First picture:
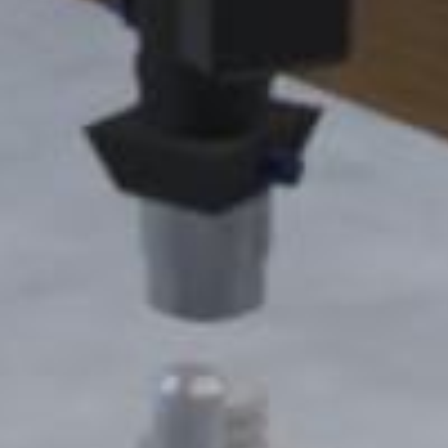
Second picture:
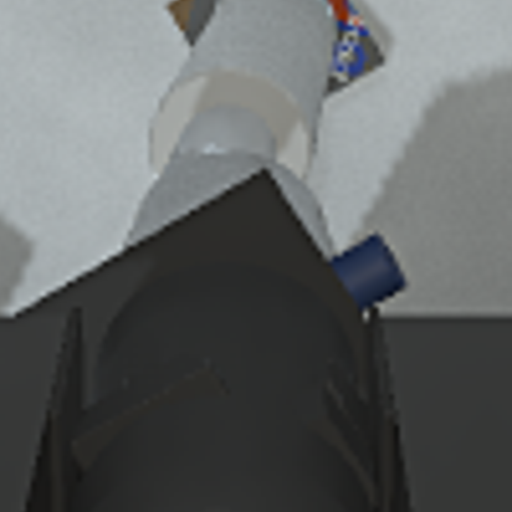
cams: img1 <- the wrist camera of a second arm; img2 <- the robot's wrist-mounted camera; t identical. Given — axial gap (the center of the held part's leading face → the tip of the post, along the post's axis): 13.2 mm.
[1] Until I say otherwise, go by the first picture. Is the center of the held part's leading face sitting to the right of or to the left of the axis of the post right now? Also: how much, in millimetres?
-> Right, 2 mm
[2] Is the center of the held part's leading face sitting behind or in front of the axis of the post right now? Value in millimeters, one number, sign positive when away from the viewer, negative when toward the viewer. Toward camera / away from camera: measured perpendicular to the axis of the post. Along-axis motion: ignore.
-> -3
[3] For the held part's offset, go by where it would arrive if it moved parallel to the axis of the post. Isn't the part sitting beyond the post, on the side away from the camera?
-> No
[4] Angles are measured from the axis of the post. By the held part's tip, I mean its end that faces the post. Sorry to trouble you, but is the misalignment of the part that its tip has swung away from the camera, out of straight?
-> Yes
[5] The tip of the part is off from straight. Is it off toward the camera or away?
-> away
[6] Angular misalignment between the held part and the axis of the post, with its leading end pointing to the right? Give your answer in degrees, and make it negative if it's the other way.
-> 3.2
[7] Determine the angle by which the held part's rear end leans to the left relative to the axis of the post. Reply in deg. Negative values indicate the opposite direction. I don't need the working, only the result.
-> 3.2
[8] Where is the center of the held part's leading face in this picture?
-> [206, 297]
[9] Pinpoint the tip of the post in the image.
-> [191, 371]
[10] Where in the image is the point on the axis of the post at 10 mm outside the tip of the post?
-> [194, 310]
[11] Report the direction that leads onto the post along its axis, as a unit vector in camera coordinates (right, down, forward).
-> [-0.06, 0.93, 0.37]
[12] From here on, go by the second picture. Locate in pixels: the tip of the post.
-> [207, 205]
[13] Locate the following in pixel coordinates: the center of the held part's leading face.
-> [230, 241]
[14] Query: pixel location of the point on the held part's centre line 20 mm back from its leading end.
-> [227, 334]
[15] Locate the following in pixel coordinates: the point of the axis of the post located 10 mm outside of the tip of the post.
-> [196, 234]
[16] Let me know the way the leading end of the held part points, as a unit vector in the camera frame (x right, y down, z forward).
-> [0.00, -0.35, 0.94]
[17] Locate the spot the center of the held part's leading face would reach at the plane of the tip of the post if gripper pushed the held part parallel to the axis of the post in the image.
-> [242, 203]
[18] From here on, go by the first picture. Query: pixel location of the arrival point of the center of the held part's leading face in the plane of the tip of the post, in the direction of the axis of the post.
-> [201, 378]
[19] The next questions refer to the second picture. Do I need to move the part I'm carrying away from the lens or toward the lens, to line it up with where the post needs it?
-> I need to move it away from the lens.
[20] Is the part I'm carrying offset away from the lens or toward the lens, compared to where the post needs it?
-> It's offset toward the lens.
